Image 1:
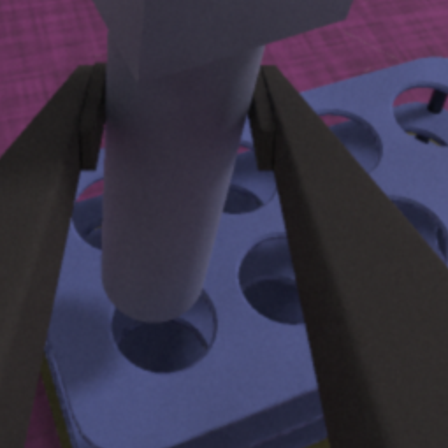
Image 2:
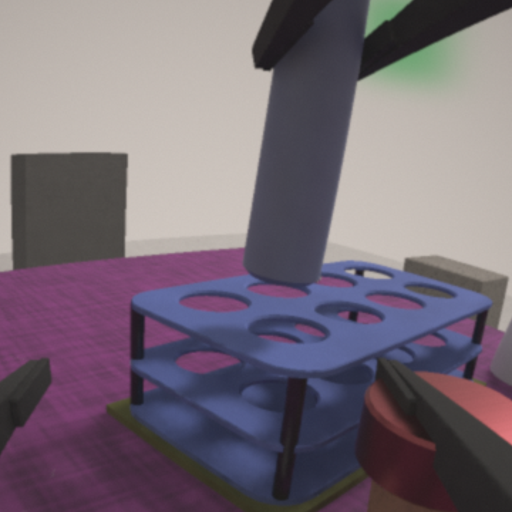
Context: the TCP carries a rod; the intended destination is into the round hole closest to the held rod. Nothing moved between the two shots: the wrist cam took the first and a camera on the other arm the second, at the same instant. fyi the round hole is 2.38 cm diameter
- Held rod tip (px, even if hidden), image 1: [152, 275]
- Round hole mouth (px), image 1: [162, 321]
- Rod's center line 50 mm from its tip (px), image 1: [170, 150]
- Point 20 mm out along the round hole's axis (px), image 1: [164, 277]
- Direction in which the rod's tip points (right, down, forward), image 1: [-0.08, 0.64, 0.76]
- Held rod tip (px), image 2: [279, 276]
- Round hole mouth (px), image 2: [287, 328]
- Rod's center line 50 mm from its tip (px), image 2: [310, 103]
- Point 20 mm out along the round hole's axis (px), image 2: [295, 261]
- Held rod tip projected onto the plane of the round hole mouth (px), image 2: [274, 325]
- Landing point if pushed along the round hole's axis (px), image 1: [151, 308]

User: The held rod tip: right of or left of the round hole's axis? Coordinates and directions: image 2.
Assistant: Left

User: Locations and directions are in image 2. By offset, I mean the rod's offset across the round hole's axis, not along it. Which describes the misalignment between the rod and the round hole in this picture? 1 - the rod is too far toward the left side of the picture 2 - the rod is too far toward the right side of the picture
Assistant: 1

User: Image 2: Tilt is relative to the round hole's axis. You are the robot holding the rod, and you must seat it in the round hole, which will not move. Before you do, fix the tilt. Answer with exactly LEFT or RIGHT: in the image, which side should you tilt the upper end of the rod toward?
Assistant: LEFT

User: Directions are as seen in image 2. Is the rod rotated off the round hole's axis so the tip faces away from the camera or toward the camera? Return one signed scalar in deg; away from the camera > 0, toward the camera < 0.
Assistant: +3

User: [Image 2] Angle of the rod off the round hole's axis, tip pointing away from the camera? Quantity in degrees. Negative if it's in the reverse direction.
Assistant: +3

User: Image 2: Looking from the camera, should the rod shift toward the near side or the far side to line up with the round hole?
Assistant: Near side

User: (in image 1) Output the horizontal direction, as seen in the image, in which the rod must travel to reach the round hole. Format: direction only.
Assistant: right

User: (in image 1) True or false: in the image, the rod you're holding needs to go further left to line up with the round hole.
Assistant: False
